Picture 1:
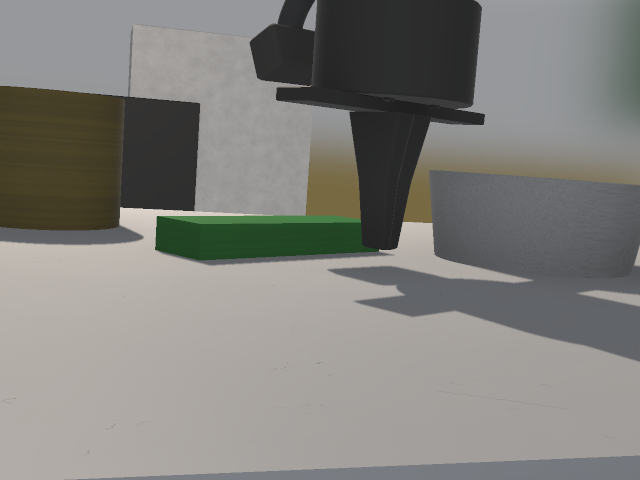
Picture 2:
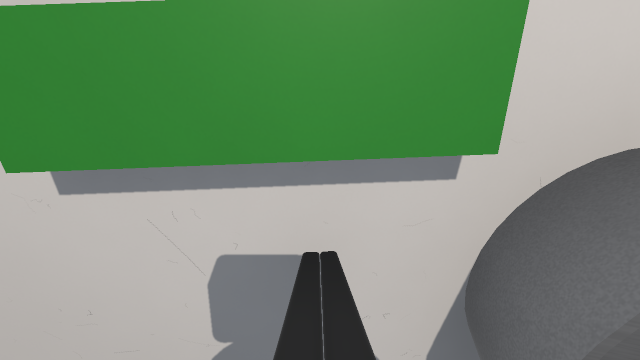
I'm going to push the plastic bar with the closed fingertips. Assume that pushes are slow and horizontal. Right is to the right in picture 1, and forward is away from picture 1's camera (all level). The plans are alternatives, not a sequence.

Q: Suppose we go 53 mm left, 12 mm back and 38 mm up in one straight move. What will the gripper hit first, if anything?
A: Nothing

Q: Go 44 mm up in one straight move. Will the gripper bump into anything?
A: No

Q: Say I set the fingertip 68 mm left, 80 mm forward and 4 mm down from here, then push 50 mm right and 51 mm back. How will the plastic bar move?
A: It slides, and turns clockwise by about 40° (seen from above).

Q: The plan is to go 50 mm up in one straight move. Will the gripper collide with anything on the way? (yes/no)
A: no

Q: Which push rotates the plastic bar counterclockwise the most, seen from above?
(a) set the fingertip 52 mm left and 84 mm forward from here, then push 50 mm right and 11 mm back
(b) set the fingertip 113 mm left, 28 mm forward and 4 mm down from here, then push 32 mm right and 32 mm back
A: (b)
